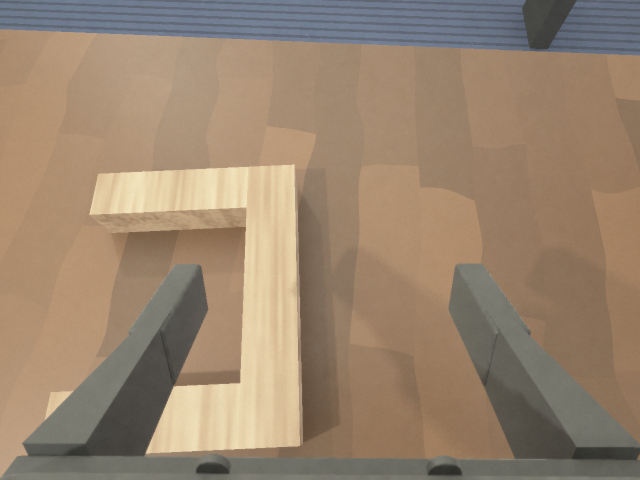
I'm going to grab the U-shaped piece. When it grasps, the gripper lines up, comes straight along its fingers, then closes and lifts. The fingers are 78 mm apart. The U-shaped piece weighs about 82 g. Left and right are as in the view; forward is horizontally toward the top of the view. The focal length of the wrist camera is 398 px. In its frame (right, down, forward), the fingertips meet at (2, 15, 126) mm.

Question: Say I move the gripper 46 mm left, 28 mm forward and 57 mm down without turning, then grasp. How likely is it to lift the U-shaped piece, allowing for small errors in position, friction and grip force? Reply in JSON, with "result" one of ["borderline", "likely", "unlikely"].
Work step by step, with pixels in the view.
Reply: Open fingertips: (150, 267) and (312, 266)
Their height above the table: 11 mm
Way in: clear.
The fingers overlap it by 24 mm from their tips.
Width at the pads: 23 mm
Once gripped, the pads press on it head-on.
Weight: about 82 g
Center of mass: (215, 295)
The pads can hold that.
Answer: {"result": "likely"}

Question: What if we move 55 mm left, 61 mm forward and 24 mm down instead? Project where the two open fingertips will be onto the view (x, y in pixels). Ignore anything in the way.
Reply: (111, 170) and (289, 169)
